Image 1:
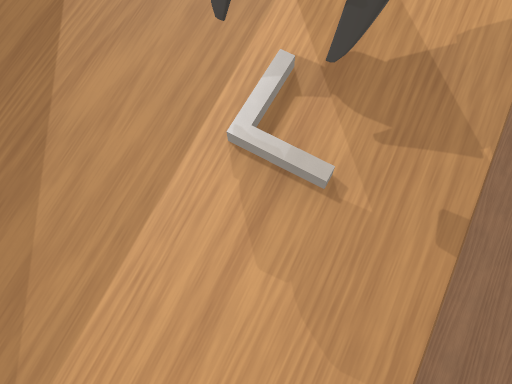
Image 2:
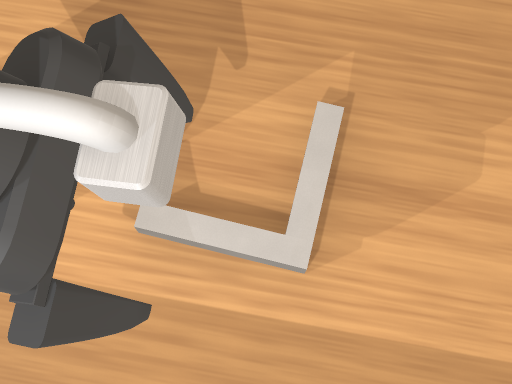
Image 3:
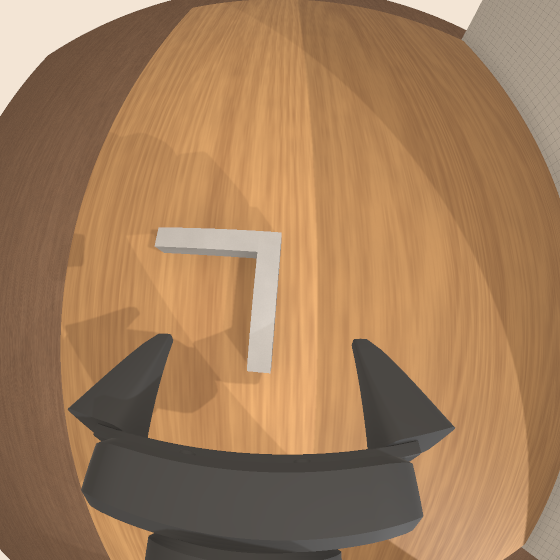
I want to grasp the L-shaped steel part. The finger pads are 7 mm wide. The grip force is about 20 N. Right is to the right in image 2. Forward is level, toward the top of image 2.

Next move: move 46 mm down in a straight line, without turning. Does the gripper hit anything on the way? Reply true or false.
false
